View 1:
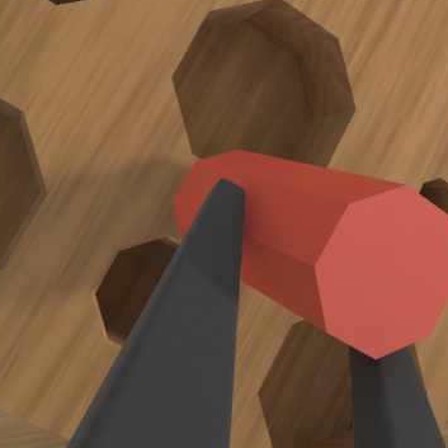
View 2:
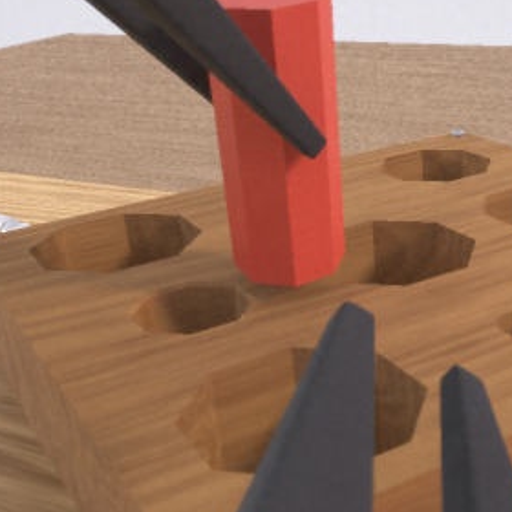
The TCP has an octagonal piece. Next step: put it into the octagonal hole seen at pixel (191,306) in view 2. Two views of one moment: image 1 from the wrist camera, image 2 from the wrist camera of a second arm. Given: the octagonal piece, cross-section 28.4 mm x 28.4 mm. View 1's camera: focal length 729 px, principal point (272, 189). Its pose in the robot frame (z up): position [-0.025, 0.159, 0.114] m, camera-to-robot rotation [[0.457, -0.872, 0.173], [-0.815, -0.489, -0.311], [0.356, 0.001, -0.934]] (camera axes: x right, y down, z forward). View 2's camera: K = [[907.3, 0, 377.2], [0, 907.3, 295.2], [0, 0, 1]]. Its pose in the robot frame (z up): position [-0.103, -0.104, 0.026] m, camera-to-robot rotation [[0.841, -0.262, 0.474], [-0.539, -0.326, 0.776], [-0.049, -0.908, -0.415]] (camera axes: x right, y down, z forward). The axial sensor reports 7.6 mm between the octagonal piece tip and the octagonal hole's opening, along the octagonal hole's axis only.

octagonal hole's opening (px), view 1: (158, 298)
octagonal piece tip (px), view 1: (228, 207)
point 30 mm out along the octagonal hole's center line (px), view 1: (186, 317)
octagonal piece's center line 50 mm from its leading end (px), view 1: (325, 246)
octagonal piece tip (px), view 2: (290, 257)
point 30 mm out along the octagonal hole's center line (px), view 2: (175, 199)
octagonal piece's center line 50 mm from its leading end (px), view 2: (274, 83)
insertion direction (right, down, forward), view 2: [0.05, 0.91, 0.42]
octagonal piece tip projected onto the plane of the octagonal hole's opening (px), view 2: (292, 282)
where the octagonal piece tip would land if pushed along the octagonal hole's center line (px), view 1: (219, 207)
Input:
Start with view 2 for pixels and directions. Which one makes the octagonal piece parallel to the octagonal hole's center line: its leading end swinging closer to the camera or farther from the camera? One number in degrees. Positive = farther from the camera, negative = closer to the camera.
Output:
-9
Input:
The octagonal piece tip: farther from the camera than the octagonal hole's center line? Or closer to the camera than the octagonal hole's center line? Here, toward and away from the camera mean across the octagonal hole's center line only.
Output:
farther
